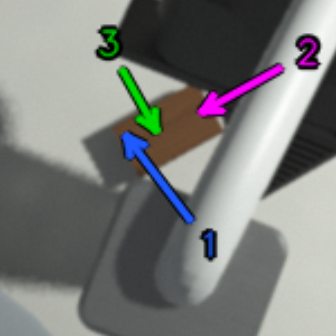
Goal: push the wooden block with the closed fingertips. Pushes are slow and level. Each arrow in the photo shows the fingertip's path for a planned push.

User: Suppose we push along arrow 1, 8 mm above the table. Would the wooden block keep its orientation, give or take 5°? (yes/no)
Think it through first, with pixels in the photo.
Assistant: The push goes from (189, 219) to (126, 136).
In the photo, it goes mostly up.
The center of mass is at (168, 130).
The push's line passes left of the center of mass.
Pushing up, left of the center of mass, turns it clockwise.
Answer: no
